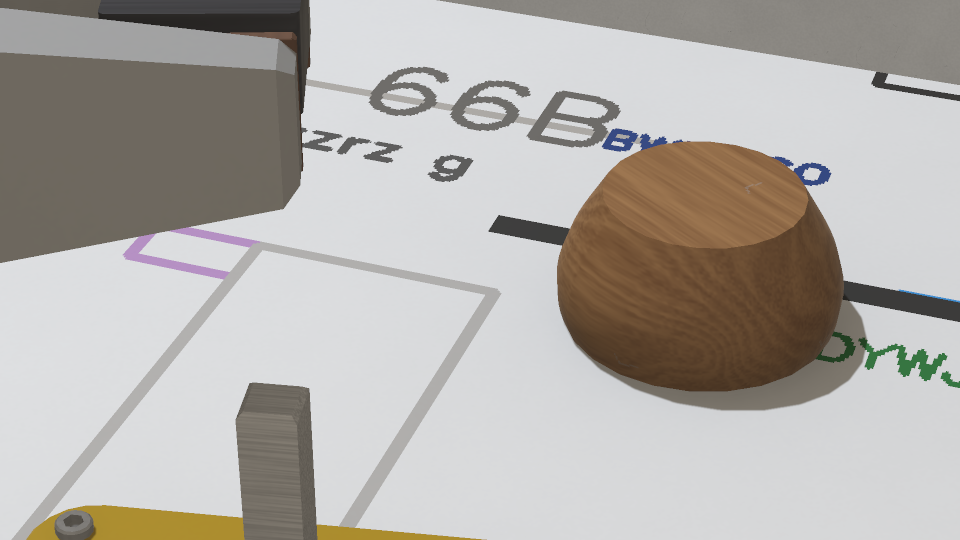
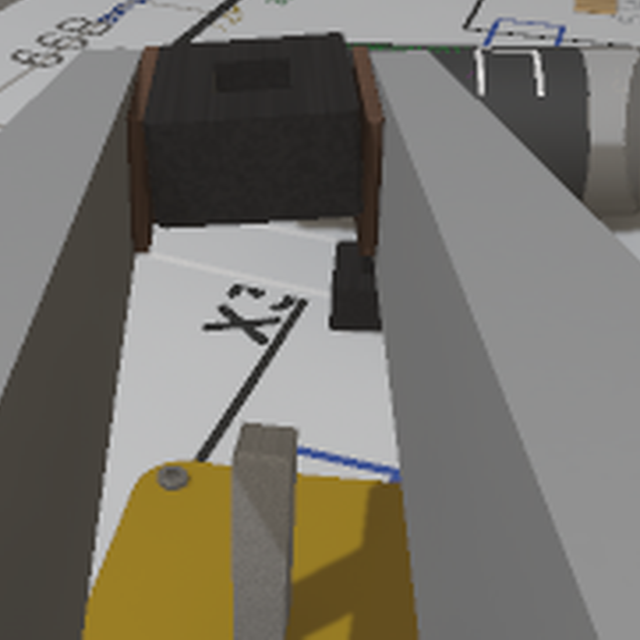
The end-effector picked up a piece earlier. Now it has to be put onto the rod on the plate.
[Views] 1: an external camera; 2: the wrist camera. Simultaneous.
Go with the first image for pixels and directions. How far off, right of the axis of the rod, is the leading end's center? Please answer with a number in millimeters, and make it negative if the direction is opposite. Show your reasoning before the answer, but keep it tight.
Leading end at [211, 79], rod at [272, 398]
Gap along the axis ≈ 36.5 mm
Pushed straight on, it lands at [235, 393]
Its miss has a component of 36.8 px left
Scale that way ≈ 9.86 px/mm
Offset = 36.8 / 9.86 = 3.7 mm
Answer: -3.7
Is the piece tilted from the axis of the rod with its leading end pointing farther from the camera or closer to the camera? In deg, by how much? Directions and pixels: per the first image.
closer, 5°
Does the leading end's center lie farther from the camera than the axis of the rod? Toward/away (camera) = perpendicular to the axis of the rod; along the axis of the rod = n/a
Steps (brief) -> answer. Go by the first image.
The first image: leading end at [211, 79], rod at [272, 398]
The second image: leading end at [259, 175], rod at [265, 439]
Let g be the gap along the axis, d the offset away from the first image's camera, and s the offset to the right in the first image
s ≈ -3.7 mm
In the first image it looks 30.0 mm out along the axis: 0.8 g + 0.6 d + 0.01 s = 30.0
In the second image it looks -0.9 mm across the axis (right is positive): -0.99 d - 0.11 s = -0.9
Solving: g = 36.6 mm, d = 1.3 mm
Answer: yes
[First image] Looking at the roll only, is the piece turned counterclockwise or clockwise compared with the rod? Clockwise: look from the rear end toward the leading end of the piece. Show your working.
Across its leading end, its midline runs from [116, 79] to [306, 78]
Matched to the rod, that would run from [119, 73] to [304, 85]
So it's rolled about 10° counterclockwise
Answer: counterclockwise
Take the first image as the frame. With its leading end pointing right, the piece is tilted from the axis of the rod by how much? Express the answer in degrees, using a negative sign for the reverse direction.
-1
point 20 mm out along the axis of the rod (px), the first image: [261, 233]
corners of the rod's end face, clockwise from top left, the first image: [253, 382], [301, 386], [291, 415], [242, 411]
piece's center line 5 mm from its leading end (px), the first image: [208, 29]
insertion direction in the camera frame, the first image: [0.00, 0.83, 0.55]
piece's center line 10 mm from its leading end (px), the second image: [251, 76]
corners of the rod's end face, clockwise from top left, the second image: [247, 422], [291, 427], [284, 456], [238, 451]
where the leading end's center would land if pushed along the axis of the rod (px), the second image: [256, 462]
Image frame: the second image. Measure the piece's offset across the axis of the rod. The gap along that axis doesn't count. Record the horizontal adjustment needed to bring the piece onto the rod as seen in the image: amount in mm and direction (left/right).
0.9 mm right
